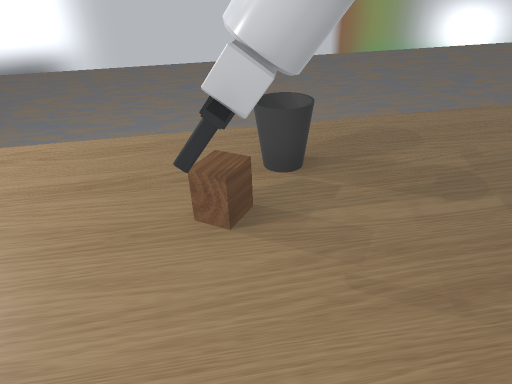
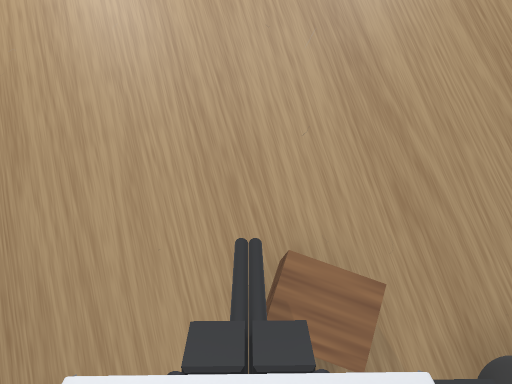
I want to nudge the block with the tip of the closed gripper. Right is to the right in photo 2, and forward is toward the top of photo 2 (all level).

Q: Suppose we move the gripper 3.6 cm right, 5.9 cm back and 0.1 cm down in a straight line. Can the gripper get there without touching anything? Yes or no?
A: Yes
